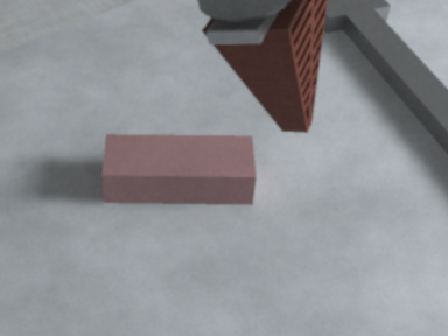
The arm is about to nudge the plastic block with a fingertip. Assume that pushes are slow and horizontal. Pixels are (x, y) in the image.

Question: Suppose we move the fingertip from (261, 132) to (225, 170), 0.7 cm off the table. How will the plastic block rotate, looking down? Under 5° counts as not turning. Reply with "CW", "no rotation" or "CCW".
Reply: CW
